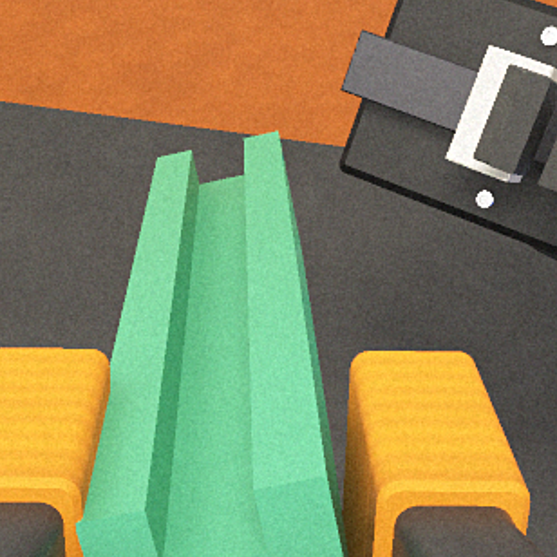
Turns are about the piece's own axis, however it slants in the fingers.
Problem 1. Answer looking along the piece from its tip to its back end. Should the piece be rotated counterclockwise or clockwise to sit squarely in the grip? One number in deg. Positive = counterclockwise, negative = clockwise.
12.6
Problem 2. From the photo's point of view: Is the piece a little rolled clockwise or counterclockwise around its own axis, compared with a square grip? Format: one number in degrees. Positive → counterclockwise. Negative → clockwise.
12.6
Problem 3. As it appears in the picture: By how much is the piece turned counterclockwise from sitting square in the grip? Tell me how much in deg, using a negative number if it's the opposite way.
12.6
